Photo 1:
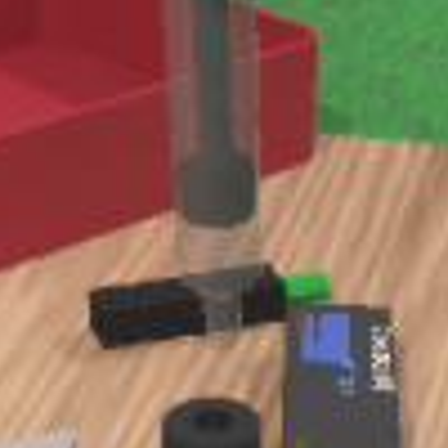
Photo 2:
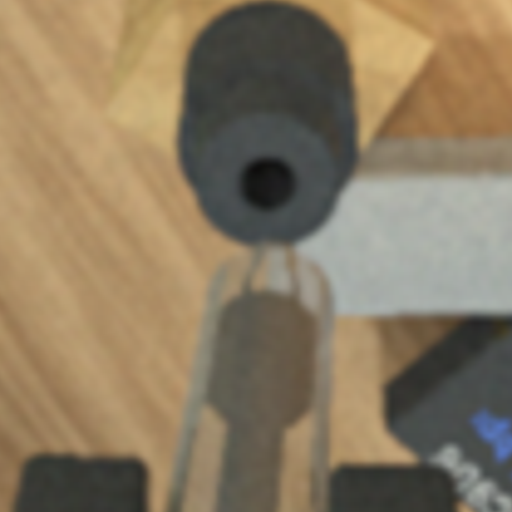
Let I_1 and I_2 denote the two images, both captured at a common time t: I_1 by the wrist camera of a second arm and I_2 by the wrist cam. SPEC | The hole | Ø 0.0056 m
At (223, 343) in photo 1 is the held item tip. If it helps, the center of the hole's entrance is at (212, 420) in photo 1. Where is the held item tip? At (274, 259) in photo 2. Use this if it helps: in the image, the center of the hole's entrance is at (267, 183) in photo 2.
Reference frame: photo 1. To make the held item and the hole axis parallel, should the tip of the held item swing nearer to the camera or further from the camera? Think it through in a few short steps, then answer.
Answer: If it were straight, the held item would be seen about 62° from end-on
It's seen about 56° from end-on
Its back end leans 62 - 56 = 6° nearer to the camera, so its tip points further from the camera
Answer: nearer

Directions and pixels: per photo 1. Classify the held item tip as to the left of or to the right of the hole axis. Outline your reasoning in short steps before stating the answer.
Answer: Tip at (223, 343), hole at (212, 420)
Gap along the axis ≈ 10.8 mm
Pushed straight in, it lands at (222, 412)
Its miss has a component of 9.9 px to the right
Scale that way ≈ 7.21 px/mm
Offset = 9.9 / 7.21 = 1.4 mm
Answer: right

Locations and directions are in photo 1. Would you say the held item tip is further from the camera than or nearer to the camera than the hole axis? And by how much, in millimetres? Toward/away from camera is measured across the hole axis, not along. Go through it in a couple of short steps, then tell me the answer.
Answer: Photo 1: tip at (223, 343), hole at (212, 420)
Photo 2: tip at (274, 259), hole at (267, 183)
Let g be the gap along the axis, d the offset away from photo 1's camera, and s the offset to the right in photo 1
s ≈ 1.4 mm
In photo 1 it looks 10.5 mm out along the axis: 0.86 g + 0.51 d = 10.5
In photo 2 it looks 0.7 mm across the axis (right is positive): 0.72 d - 0.69 s = 0.7
Solving: g = 10.8 mm, d = 2.3 mm
Answer: 2.3 mm further

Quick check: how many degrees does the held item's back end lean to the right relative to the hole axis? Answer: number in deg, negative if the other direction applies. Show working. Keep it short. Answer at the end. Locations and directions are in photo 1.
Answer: Tip at (223, 343)
30 mm back along its center line: (215, 144)
If it were straight, that would be at (226, 134)
The difference has a component of 11.0 px to the left
At about 7.92 px/mm, that's 11.0 / 7.92 = 1.4 mm
Its back end leans asin(1.4 / 30) = 3° that way, so its tip points to the right
Answer: -3

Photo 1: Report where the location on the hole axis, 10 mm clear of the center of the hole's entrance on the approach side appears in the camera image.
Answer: (212, 356)

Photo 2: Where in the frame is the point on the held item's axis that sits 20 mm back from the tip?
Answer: (265, 343)

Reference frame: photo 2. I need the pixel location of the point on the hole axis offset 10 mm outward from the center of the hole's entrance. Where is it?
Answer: (266, 228)

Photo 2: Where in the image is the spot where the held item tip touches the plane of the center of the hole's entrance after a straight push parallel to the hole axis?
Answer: (274, 209)
